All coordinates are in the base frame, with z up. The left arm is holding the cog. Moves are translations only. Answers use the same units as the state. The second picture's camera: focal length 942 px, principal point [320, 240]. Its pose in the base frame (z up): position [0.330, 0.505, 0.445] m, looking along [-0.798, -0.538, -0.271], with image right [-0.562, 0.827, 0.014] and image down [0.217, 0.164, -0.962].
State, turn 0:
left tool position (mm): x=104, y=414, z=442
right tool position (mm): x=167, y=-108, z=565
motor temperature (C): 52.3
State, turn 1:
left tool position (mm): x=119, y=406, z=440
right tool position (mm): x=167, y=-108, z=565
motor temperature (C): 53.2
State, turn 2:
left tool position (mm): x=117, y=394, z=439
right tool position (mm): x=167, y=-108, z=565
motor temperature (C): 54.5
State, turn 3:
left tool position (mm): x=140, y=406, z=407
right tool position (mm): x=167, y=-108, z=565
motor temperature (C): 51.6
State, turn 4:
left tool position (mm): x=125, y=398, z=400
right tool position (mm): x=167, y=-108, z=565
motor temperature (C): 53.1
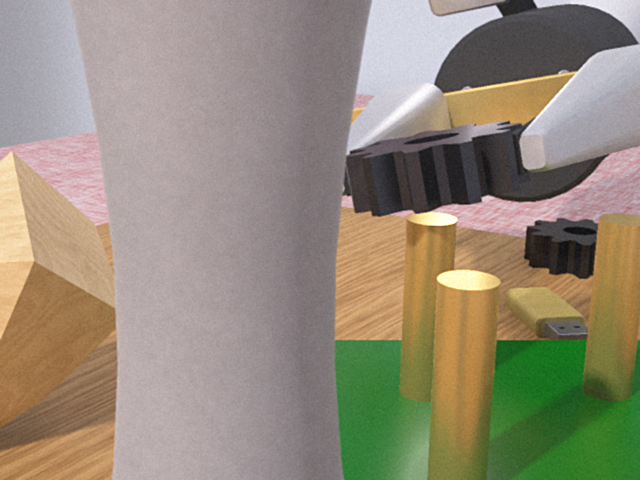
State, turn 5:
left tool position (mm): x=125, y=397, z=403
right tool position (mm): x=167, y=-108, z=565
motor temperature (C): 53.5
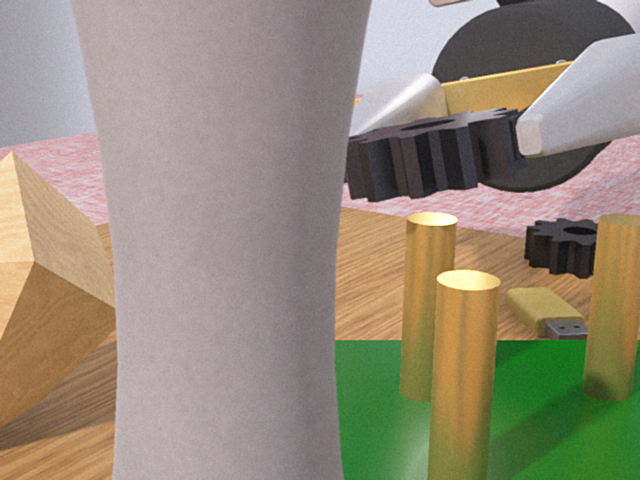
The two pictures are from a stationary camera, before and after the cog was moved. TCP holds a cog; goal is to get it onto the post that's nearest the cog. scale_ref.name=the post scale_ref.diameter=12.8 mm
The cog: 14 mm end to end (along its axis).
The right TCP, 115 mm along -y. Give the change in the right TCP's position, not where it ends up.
x=0, y=-115, z=0
